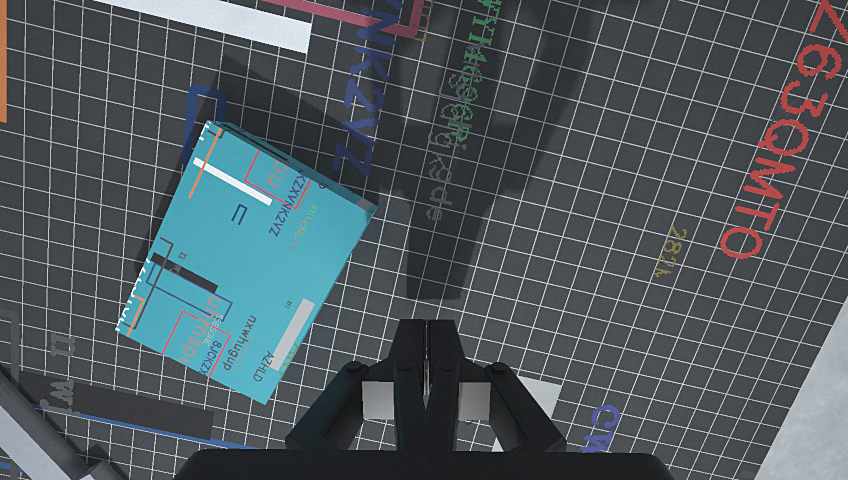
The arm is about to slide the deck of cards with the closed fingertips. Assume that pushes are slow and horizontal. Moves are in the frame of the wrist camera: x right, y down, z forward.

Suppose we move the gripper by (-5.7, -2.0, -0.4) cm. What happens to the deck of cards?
It slides along with almost no turn.

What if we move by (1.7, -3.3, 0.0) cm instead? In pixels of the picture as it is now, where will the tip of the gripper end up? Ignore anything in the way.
(470, 247)

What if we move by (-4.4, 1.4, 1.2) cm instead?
(320, 360)
